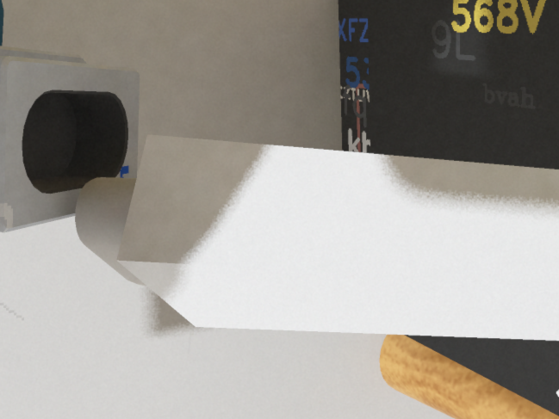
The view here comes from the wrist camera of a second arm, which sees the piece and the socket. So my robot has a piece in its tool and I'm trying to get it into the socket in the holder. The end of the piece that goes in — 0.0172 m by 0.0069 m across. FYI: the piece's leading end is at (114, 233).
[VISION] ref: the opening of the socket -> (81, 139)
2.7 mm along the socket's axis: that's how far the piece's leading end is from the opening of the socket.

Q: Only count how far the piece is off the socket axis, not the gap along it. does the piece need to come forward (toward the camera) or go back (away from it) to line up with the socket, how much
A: forward, 4 mm
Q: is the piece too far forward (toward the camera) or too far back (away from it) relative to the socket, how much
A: too far back, 4 mm
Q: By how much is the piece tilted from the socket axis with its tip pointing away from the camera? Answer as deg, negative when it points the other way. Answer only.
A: 1
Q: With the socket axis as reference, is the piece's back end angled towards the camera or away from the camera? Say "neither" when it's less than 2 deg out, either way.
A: neither
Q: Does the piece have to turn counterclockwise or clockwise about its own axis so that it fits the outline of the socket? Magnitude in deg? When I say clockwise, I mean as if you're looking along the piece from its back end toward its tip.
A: 31 deg counterclockwise
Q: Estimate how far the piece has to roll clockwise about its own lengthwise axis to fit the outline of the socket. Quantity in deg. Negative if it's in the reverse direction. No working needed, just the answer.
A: -31
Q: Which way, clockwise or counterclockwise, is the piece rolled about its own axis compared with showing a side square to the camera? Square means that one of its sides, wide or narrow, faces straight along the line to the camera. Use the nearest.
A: Clockwise
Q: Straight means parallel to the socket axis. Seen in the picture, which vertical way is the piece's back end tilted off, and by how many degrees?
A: Up, 3°
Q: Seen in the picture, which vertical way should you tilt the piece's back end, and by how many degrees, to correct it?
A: Down, 3°
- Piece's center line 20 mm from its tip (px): (307, 244)
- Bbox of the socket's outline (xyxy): [24, 92, 126, 190]
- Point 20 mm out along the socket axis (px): (273, 151)
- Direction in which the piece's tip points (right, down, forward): [-0.90, 0.01, 0.43]
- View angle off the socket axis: 59 deg
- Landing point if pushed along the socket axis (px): (91, 230)
